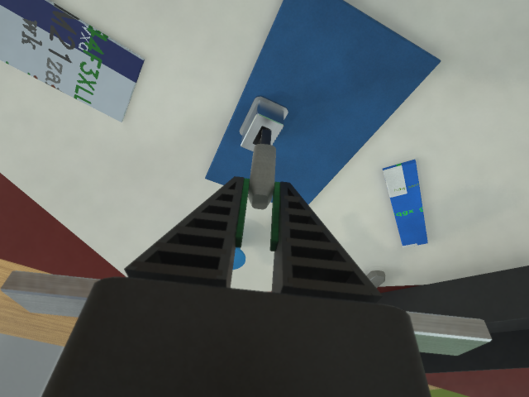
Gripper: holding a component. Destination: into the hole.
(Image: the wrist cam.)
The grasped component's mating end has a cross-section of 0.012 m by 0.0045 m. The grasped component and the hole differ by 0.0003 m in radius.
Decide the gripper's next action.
Twist the component 19 degrees clockwise, as seen from its rear end. Shift the component 2 mm left and 7 mm away from the camera. Then guide it straight in.
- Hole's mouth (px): (261, 136)
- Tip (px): (265, 139)
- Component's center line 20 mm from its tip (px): (263, 168)
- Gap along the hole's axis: 12 mm
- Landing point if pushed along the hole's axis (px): (266, 125)
